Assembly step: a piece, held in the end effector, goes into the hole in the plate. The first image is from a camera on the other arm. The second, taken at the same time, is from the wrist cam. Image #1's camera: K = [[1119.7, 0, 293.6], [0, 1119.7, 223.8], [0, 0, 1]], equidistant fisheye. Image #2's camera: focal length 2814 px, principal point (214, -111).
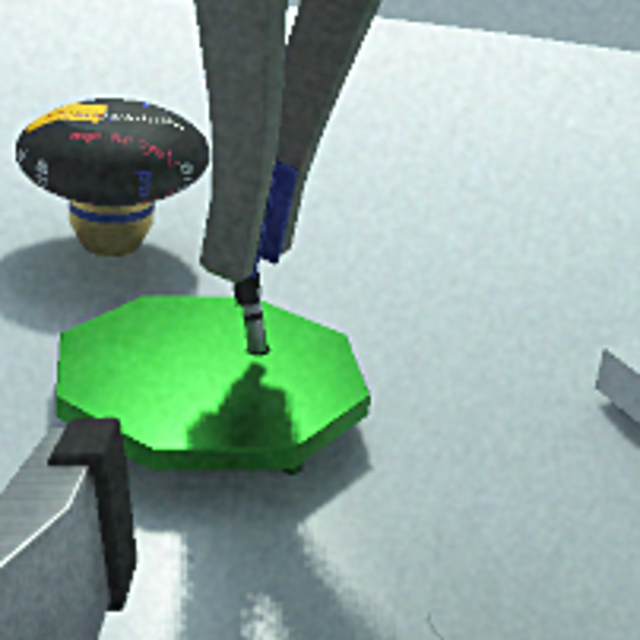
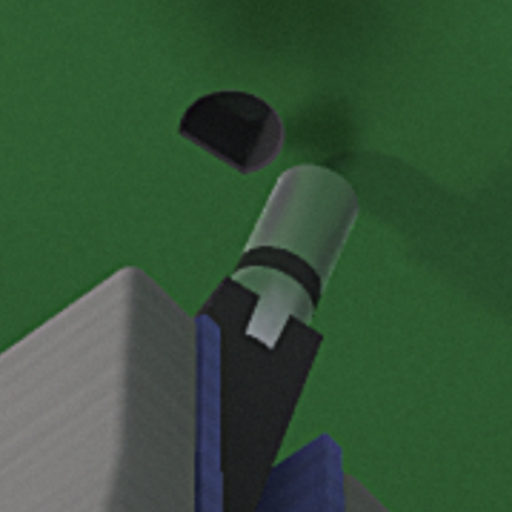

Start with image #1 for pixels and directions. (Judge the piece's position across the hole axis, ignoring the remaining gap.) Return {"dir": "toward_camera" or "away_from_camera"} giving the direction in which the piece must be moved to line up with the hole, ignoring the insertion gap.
{"dir": "away_from_camera"}
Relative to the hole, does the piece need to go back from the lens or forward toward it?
Back from the lens, 6.1 mm.
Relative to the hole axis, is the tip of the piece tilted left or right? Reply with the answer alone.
Right
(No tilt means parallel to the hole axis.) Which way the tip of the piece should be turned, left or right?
It should be turned to the left.
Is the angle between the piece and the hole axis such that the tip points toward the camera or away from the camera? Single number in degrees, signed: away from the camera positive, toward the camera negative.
-12
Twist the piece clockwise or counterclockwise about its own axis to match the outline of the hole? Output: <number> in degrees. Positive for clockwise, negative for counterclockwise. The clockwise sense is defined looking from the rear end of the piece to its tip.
9
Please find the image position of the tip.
(256, 350)
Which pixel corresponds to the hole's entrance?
(256, 348)
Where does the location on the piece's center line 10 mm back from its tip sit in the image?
(250, 308)
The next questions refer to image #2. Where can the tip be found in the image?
(318, 195)
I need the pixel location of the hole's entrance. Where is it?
(231, 133)
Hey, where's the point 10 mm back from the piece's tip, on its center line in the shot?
(266, 308)
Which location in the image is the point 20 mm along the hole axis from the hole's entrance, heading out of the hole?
(208, 345)
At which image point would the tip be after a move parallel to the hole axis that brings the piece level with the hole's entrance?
(320, 166)
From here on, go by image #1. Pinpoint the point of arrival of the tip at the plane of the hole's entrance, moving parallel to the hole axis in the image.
(255, 361)
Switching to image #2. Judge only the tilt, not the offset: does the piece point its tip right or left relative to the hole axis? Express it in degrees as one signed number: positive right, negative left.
15
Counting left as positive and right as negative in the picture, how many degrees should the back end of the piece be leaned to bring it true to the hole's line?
-15°
